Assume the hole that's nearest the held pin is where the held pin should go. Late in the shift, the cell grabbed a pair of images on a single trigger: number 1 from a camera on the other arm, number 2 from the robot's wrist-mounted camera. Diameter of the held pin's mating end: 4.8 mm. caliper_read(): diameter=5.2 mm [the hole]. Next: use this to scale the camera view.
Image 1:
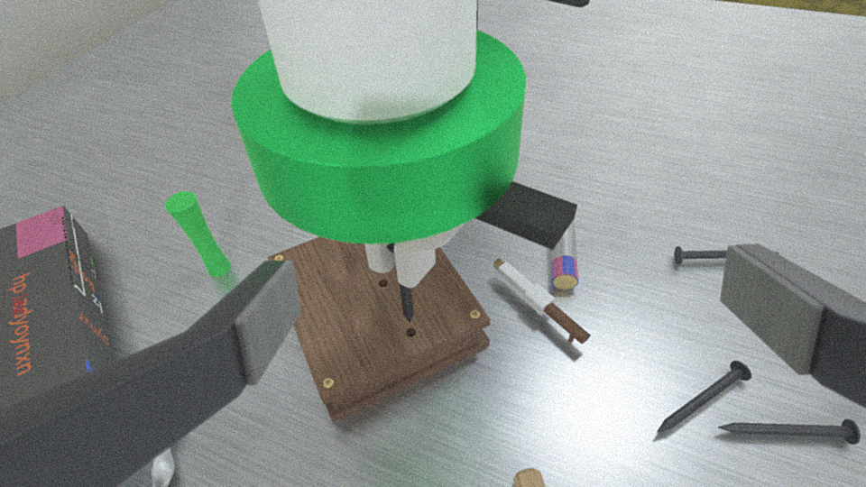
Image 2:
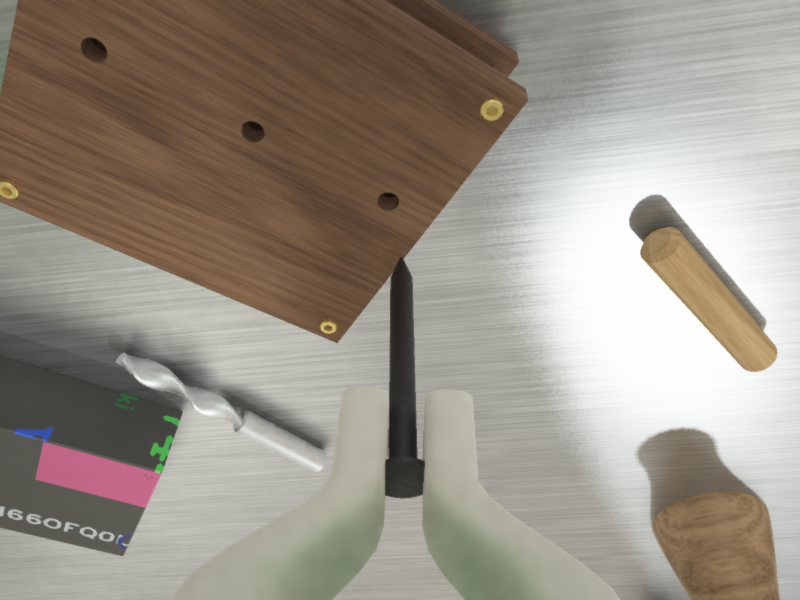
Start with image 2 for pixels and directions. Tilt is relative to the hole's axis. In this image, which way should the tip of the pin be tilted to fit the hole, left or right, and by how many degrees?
Right, 2 degrees
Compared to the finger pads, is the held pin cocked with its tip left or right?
Left
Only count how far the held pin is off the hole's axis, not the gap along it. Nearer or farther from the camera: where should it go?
nearer
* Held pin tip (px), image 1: [409, 321]
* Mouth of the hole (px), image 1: [410, 332]
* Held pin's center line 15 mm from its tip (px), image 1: [407, 303]
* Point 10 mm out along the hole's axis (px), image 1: [408, 320]
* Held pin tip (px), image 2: [401, 258]
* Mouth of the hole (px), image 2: [388, 201]
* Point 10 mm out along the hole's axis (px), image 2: [386, 226]
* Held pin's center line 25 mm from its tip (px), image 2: [402, 340]
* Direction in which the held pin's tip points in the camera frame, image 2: [-0.01, -0.68, 0.73]
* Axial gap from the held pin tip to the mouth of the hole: 17 mm
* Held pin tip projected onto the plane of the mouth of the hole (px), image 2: [403, 213]
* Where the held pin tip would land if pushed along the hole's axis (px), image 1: [413, 340]
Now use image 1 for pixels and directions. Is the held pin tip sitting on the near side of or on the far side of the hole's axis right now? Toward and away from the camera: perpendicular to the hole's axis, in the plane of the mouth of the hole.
Near side
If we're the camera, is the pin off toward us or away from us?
toward us
